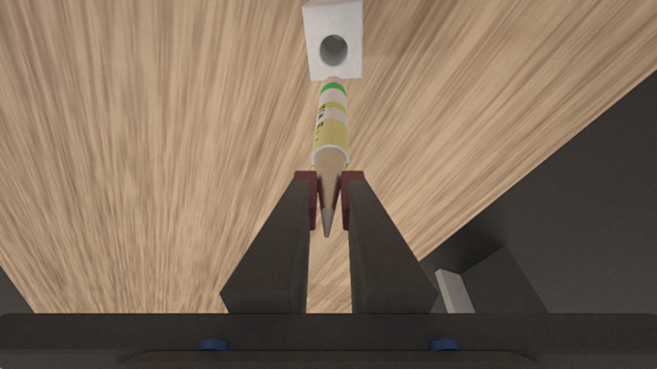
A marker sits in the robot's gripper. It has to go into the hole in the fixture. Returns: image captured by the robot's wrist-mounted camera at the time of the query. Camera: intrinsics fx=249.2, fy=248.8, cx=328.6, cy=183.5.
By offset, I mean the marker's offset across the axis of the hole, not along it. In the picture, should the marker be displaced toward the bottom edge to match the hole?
No
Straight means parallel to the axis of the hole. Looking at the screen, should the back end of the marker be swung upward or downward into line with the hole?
upward
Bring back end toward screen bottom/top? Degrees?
Toward screen top, 3°
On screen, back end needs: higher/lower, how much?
Higher, 3°
